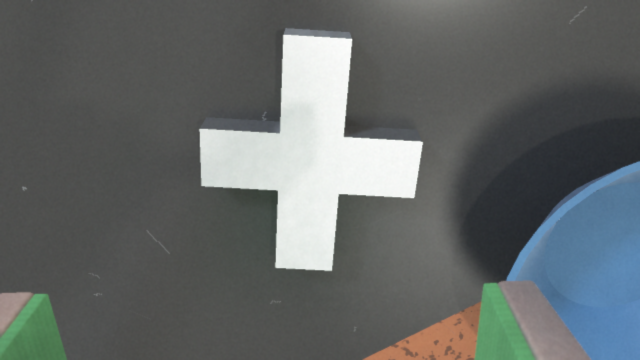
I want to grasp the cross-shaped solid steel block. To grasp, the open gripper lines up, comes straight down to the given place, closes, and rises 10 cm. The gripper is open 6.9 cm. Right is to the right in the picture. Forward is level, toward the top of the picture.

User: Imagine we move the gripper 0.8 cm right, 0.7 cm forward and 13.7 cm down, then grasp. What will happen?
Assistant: The fingers miss it, and close on air.

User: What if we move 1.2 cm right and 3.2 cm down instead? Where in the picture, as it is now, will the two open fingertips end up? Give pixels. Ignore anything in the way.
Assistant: (181, 247) and (492, 239)

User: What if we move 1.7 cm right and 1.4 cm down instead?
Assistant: (182, 298) and (544, 289)
